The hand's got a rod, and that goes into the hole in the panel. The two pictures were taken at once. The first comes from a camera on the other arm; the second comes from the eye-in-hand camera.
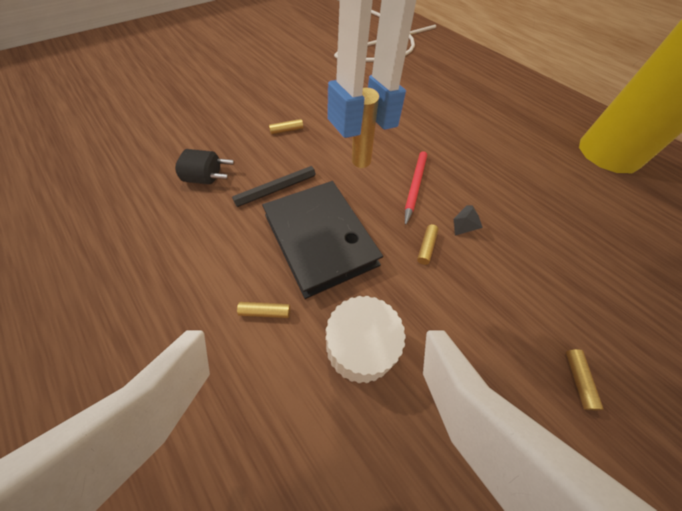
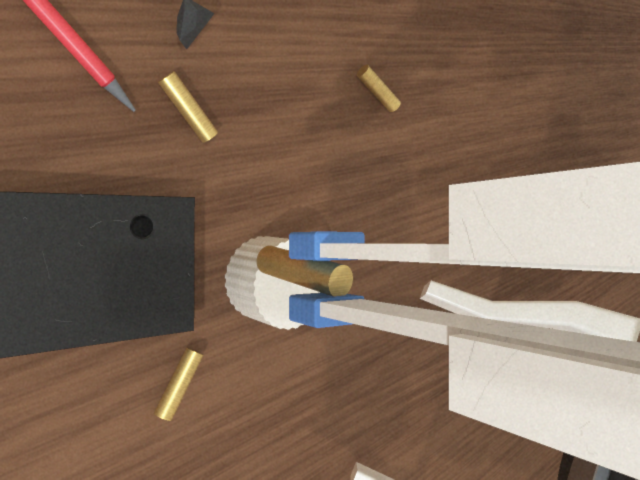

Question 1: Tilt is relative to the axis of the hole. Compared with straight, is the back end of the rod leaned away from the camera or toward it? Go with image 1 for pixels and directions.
Toward the camera
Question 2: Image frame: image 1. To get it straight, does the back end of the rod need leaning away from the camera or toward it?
Away from the camera
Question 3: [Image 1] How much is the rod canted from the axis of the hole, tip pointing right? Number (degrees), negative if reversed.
2
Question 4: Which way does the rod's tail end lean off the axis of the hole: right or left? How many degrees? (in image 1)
2° left
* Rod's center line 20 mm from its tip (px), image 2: (307, 271)
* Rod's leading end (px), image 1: (361, 160)
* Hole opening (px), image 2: (142, 226)
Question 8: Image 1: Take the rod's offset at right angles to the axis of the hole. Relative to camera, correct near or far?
Far
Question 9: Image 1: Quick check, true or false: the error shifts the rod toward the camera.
True
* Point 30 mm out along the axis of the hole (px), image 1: (354, 212)
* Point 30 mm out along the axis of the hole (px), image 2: (168, 229)
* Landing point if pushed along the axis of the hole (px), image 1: (350, 252)
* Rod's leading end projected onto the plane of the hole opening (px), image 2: (168, 241)
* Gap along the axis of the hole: 87 mm
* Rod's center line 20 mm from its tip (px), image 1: (364, 127)
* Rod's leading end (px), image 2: (268, 259)
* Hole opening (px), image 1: (351, 237)
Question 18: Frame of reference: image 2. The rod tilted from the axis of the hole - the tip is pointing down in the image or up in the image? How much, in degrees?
4° up
